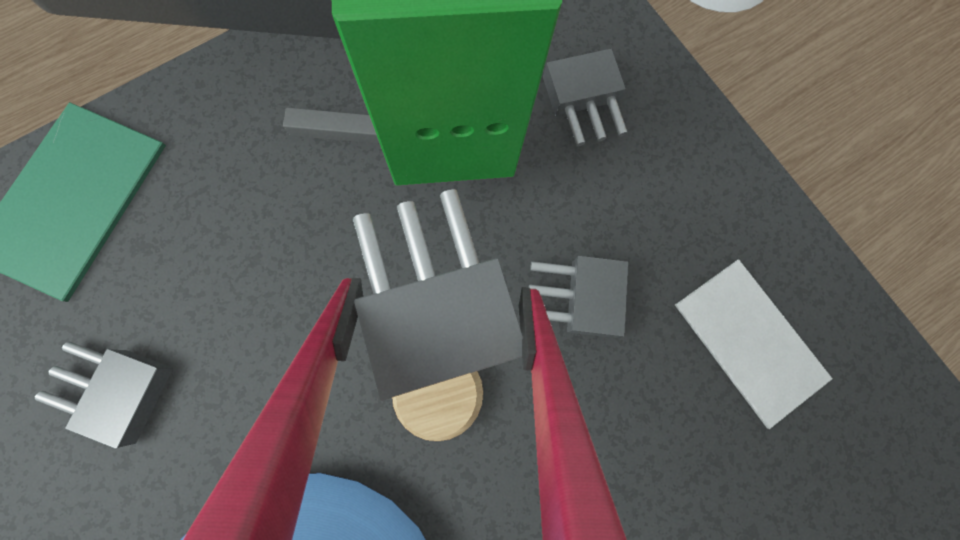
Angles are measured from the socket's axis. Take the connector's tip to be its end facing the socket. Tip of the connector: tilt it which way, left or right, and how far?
12° to the right
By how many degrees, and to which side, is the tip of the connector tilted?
12° to the left
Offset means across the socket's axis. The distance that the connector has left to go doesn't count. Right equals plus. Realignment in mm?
19 mm
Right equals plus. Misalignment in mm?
-19 mm
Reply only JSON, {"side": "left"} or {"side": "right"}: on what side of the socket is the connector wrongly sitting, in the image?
{"side": "left"}
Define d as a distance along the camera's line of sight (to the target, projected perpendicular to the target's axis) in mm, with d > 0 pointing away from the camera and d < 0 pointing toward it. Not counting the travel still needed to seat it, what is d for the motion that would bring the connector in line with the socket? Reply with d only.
28
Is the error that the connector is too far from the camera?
No
